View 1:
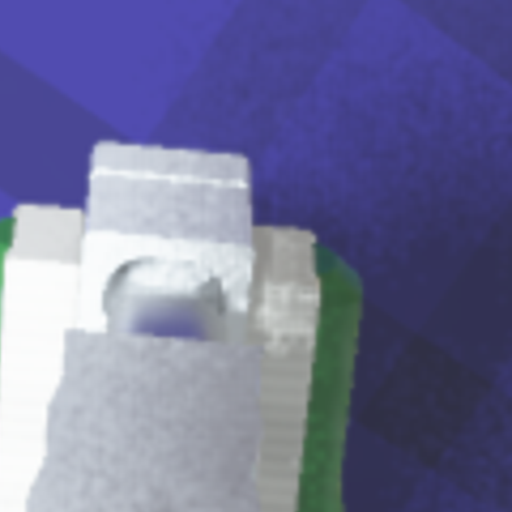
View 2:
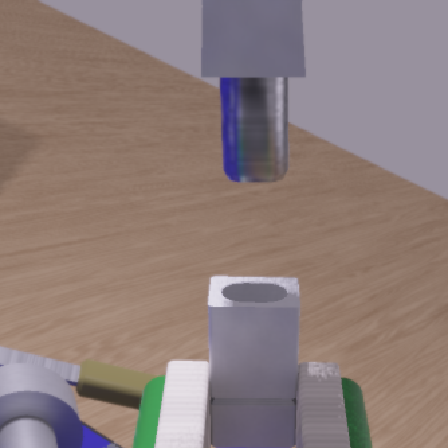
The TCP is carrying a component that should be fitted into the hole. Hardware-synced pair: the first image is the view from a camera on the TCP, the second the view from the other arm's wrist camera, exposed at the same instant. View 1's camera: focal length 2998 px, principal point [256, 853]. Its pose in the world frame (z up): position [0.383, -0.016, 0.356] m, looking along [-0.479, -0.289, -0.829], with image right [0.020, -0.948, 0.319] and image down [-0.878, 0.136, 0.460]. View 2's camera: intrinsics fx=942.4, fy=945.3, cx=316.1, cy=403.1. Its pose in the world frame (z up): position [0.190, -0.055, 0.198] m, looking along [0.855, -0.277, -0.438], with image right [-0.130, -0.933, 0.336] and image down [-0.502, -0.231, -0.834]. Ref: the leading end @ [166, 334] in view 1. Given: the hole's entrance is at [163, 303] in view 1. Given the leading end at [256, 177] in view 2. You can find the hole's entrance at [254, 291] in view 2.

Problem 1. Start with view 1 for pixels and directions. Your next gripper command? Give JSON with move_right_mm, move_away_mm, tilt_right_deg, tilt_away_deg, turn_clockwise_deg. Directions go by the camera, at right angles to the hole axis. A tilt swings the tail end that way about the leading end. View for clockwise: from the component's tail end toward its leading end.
{"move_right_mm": -0.2, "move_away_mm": 3.1, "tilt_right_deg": 1, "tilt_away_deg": 4, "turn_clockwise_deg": 0}
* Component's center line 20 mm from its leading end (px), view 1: [156, 422]
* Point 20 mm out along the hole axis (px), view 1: [161, 400]
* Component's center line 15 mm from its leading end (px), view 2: [253, 59]
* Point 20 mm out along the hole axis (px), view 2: [255, 149]
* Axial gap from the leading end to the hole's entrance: 15.3 mm
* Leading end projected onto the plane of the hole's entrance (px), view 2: [255, 282]
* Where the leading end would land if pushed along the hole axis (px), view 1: [168, 263]
